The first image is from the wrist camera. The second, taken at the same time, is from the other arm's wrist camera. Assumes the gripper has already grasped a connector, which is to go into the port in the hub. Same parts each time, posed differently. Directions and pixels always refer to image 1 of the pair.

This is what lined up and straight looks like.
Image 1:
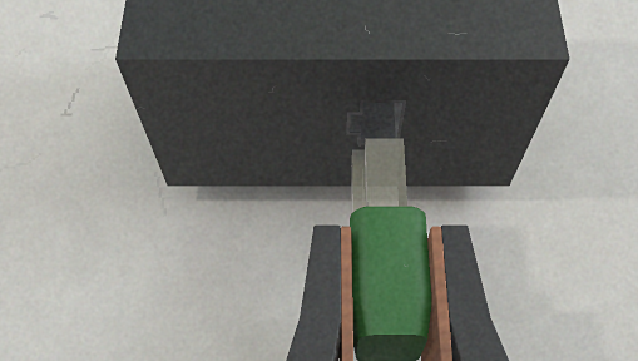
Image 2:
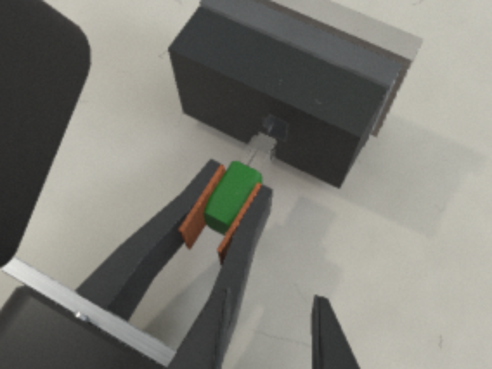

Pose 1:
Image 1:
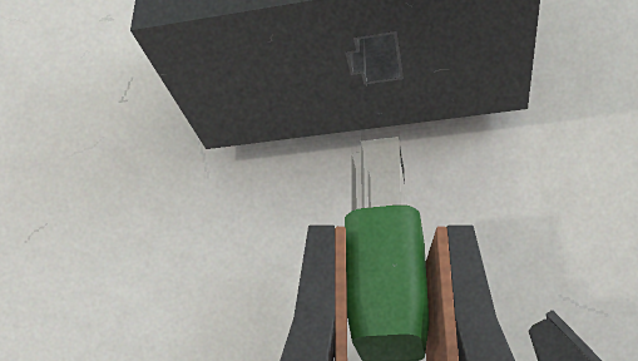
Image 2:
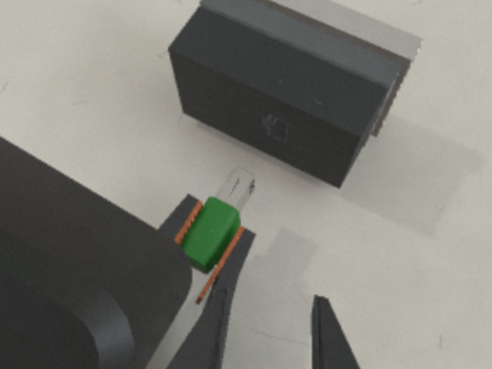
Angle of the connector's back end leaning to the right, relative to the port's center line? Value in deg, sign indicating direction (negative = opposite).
0

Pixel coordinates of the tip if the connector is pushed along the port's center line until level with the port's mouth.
(379, 59)

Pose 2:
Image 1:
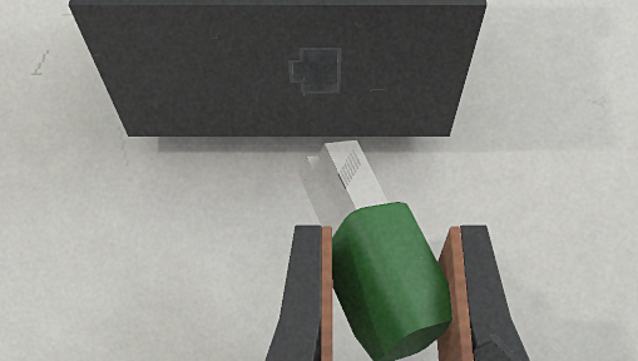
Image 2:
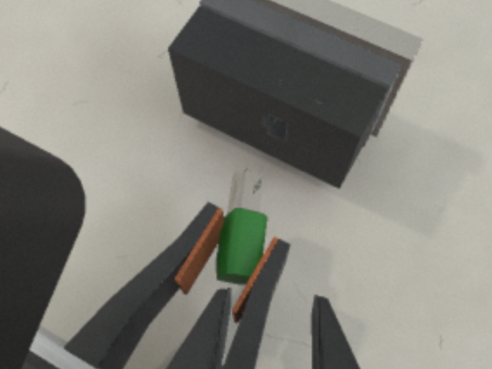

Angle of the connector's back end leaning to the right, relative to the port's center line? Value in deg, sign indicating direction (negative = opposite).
22

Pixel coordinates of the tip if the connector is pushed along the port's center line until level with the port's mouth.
(328, 58)

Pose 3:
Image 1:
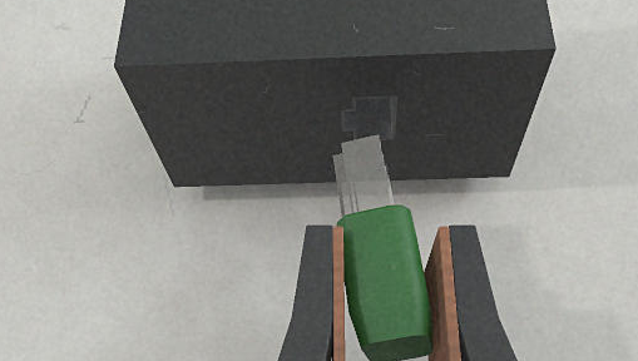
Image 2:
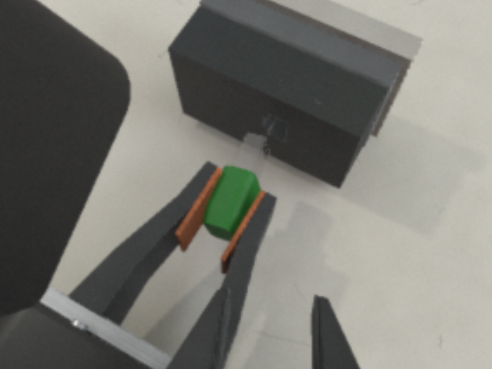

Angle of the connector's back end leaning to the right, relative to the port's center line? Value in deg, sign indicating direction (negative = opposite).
7

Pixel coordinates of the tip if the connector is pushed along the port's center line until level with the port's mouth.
(363, 111)

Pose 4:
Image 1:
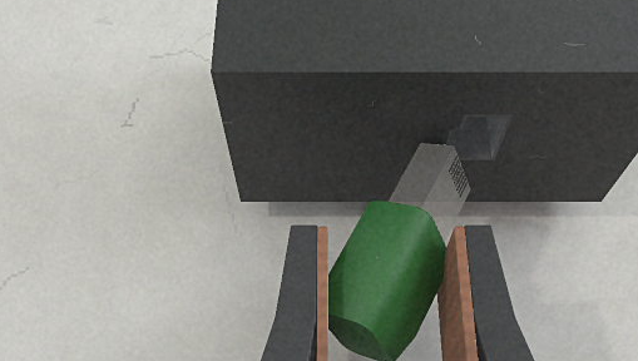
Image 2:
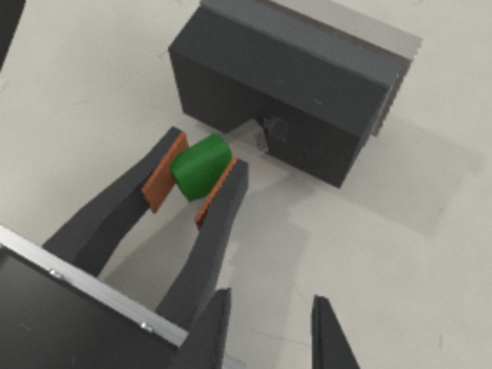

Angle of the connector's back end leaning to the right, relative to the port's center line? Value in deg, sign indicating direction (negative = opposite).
-27

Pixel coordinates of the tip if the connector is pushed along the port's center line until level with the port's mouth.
(445, 152)
